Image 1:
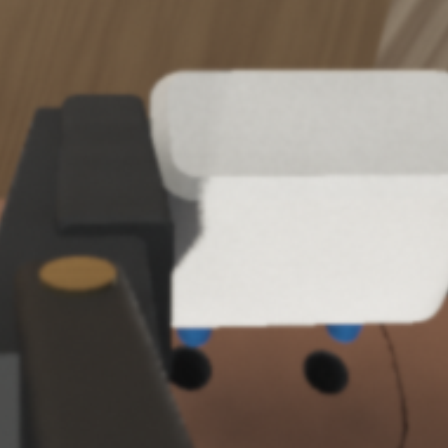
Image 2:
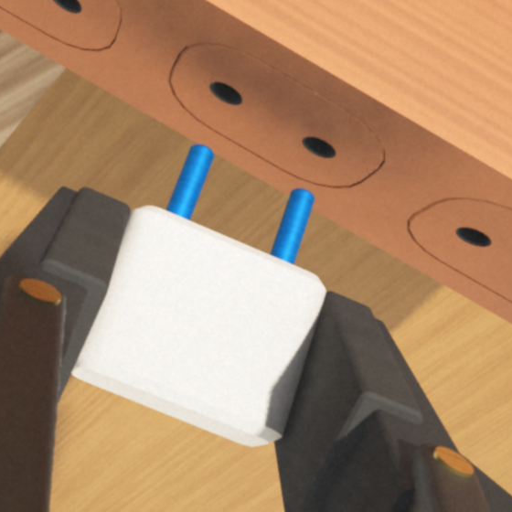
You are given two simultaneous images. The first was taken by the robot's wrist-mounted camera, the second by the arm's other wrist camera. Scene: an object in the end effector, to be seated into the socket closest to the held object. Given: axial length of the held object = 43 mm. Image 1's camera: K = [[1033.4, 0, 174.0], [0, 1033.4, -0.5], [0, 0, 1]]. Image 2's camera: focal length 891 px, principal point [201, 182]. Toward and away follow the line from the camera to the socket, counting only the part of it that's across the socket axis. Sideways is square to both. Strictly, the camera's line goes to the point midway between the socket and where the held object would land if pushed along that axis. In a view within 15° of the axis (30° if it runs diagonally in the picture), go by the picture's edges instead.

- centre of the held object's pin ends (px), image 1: [268, 330]
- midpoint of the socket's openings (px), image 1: [257, 369]
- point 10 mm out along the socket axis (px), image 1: [277, 332]
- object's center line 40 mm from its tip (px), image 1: [323, 137]
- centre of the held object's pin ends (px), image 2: [253, 171]
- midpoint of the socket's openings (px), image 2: [272, 120]
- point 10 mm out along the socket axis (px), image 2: [248, 166]
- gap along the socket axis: 10 mm
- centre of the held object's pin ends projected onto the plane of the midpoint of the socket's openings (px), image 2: [278, 124]
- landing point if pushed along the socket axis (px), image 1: [249, 369]
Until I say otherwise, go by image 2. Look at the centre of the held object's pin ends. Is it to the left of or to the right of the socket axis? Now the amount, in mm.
right, 1 mm
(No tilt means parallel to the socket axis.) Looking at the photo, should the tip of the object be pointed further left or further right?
It should be pointed further right.
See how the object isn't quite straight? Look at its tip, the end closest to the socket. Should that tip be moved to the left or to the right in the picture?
Right
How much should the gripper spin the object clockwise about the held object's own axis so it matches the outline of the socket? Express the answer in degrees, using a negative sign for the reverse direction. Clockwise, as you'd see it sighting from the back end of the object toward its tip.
0
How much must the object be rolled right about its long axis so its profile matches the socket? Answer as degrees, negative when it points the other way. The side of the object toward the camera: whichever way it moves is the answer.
0
